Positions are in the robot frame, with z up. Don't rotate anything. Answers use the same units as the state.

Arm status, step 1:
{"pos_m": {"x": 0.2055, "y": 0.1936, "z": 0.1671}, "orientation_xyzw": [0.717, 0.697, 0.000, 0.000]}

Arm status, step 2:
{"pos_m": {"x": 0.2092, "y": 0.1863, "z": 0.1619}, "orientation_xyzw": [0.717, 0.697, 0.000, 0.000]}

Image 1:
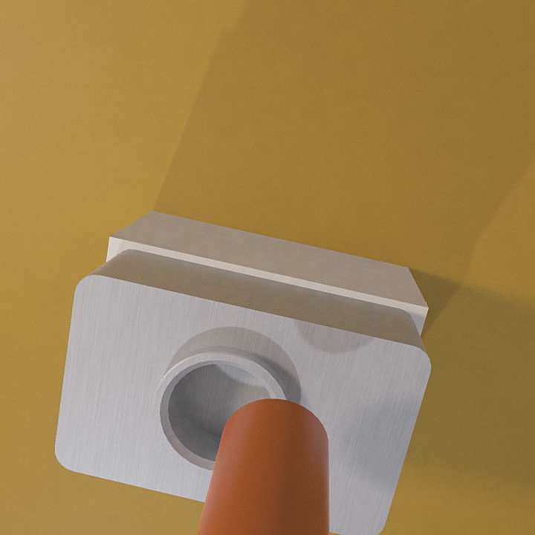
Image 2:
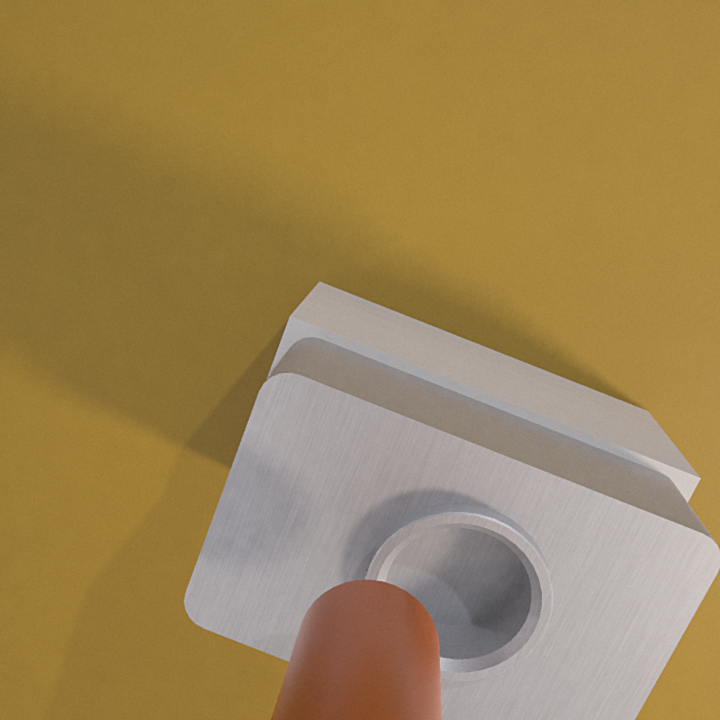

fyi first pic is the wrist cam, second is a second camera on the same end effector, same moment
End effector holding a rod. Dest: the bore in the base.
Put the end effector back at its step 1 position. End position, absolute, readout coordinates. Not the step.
{"x": 0.2055, "y": 0.1936, "z": 0.1671}
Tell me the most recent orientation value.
[0.717, 0.697, 0.000, 0.000]
